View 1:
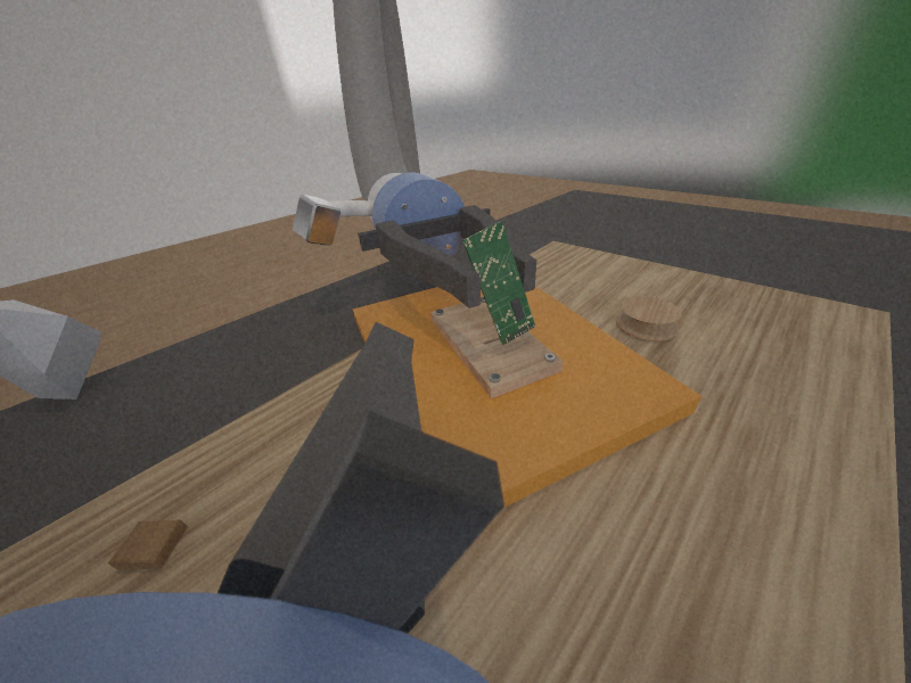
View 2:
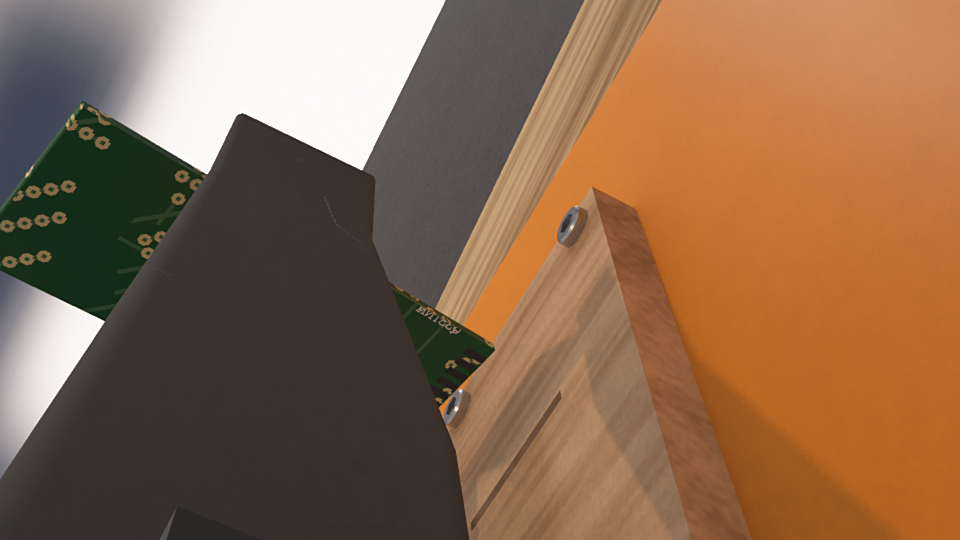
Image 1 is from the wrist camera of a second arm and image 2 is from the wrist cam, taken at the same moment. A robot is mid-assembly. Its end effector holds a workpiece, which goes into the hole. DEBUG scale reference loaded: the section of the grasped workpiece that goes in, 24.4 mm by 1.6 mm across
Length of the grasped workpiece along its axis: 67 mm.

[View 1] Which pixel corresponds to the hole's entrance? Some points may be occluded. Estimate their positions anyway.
(500, 338)
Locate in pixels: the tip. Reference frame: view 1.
(519, 335)
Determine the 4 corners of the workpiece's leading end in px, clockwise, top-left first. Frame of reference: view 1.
(501, 344), (534, 326), (536, 326), (503, 345)
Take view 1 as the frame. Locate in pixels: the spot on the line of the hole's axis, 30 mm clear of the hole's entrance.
(500, 298)
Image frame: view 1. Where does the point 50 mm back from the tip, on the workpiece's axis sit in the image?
(492, 260)
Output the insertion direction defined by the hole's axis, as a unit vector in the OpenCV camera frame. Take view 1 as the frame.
[0.07, 0.81, 0.58]
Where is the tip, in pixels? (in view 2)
(440, 402)
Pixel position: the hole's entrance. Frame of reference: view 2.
(514, 462)
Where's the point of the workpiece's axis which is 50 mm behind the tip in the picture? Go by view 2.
(148, 246)
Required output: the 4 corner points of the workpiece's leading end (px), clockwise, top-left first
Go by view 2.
(493, 343), (496, 350), (388, 460), (386, 452)
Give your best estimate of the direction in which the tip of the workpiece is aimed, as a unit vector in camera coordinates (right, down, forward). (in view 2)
[0.72, 0.45, 0.53]
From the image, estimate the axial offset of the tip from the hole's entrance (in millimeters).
9.2 mm
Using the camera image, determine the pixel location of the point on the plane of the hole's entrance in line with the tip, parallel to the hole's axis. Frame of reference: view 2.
(495, 427)
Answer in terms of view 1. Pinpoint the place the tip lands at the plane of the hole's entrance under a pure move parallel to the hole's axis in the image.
(518, 347)
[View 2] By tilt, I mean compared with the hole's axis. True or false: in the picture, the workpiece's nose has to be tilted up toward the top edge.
True
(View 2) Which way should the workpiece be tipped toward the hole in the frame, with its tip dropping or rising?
rising
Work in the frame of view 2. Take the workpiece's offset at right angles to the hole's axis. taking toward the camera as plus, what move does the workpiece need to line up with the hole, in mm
+14.9 mm
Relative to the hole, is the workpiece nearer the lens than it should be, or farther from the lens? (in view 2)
Farther
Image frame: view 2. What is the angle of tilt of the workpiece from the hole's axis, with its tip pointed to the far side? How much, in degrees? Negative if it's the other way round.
+20
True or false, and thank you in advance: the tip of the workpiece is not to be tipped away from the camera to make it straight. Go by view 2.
True
